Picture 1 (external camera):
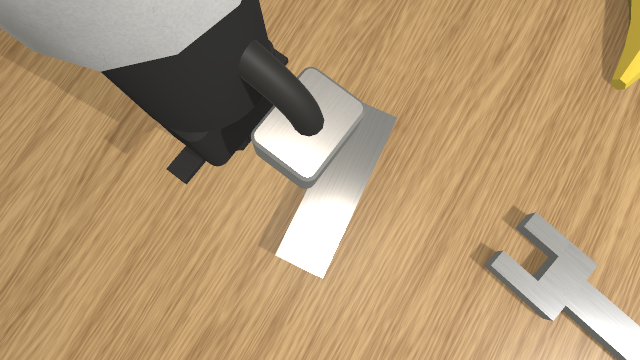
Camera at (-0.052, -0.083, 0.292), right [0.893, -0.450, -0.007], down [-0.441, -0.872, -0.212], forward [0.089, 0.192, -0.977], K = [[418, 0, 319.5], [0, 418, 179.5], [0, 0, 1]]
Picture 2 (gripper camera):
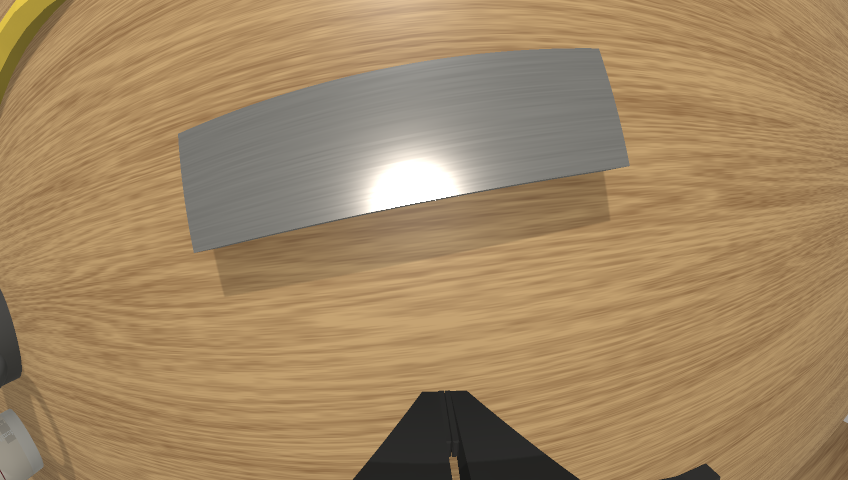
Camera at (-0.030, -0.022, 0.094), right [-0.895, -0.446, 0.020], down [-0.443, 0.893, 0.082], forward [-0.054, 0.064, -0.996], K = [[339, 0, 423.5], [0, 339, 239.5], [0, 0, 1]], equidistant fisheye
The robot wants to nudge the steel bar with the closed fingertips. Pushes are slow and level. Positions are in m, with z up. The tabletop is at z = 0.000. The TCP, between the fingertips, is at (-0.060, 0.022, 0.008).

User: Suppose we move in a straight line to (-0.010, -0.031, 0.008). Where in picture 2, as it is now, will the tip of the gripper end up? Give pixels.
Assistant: (364, 145)

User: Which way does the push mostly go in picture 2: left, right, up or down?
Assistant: up

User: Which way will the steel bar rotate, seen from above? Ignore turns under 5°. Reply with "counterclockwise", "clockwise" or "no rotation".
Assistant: clockwise
